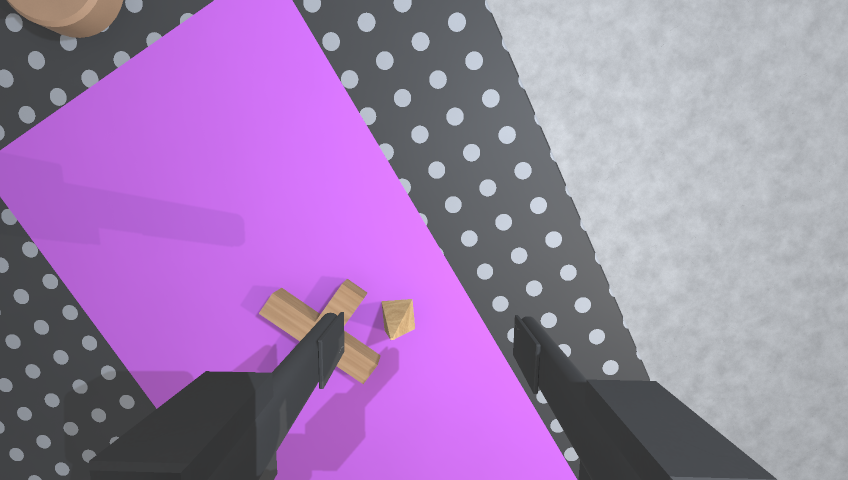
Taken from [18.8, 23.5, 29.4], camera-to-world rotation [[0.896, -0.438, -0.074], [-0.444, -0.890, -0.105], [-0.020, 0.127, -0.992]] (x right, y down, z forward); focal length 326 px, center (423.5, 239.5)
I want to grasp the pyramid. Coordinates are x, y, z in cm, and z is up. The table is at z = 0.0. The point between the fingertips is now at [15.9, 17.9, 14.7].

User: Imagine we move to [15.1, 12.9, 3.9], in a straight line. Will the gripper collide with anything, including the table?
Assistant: Yes

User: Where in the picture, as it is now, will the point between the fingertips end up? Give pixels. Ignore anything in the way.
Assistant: [447, 335]
